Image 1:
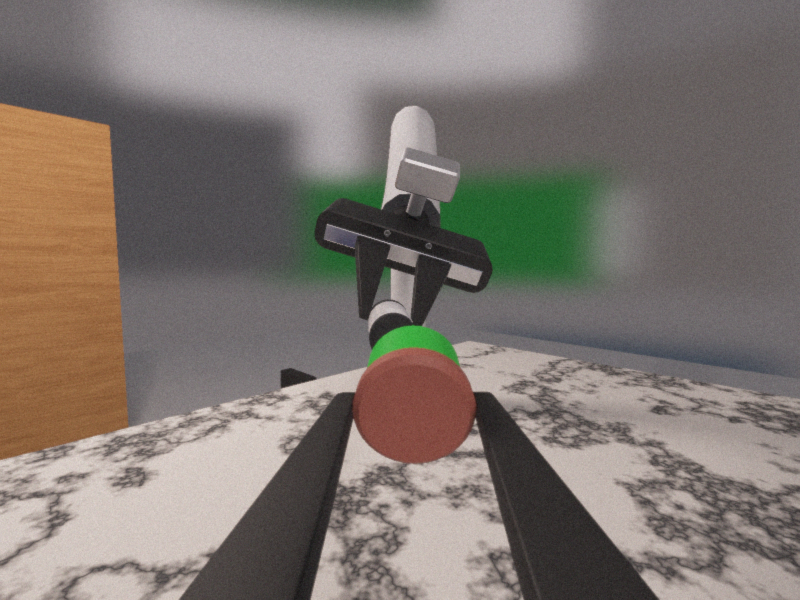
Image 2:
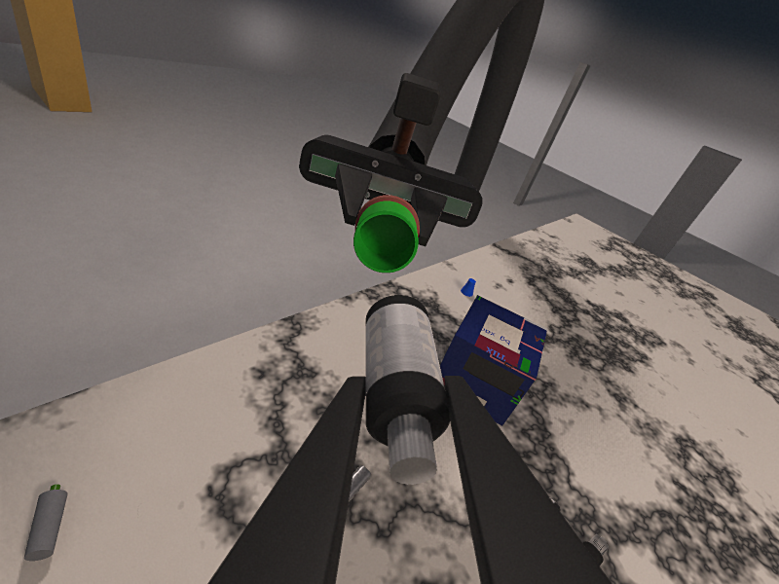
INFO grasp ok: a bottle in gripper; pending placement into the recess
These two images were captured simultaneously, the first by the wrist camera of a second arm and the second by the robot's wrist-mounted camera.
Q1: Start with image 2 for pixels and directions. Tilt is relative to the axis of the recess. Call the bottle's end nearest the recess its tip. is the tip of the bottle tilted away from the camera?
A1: no

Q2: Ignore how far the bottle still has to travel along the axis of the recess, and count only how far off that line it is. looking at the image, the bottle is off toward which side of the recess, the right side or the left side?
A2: the right side

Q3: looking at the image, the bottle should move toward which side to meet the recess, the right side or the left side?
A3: the left side

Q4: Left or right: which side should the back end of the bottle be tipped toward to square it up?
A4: Left

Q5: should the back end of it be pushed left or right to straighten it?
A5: left

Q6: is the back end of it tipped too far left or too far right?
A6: right

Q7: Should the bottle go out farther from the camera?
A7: No

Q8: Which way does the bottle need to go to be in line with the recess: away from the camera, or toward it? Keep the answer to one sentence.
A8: It needs to go toward the camera.

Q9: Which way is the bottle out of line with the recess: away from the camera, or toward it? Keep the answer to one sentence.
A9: It is out of line away from the camera.
